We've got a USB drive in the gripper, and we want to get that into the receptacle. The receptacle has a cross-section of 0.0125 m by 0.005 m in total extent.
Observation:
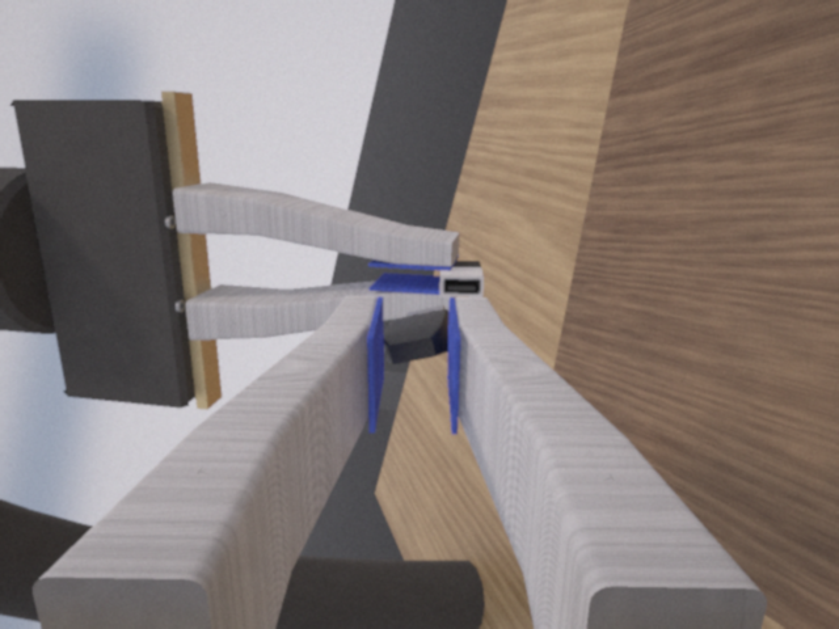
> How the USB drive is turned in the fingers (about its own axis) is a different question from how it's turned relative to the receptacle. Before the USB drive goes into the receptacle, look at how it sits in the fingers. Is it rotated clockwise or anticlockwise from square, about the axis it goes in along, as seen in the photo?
It's rotated anticlockwise from square.

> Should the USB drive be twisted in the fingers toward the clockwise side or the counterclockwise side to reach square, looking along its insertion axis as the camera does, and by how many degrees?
the clockwise side, 14 degrees

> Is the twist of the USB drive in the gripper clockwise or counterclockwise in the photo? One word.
counterclockwise

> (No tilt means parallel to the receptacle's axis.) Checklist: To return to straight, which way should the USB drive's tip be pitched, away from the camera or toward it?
The tip should be pitched 2° toward the camera.

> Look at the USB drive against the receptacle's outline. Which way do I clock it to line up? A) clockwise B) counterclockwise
A

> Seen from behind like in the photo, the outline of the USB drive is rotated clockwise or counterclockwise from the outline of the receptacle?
counterclockwise

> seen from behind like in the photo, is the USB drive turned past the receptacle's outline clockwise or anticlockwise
anticlockwise

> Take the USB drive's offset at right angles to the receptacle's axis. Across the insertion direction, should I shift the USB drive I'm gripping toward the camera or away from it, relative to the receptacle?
I should shift it toward the camera.

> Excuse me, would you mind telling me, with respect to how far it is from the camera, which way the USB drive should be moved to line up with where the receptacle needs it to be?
Nearer the camera

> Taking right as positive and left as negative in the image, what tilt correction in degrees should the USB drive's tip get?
-5°

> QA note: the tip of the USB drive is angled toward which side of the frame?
Right

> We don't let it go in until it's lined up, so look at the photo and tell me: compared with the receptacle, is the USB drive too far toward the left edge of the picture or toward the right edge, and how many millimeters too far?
Toward the left edge, 11.3 mm
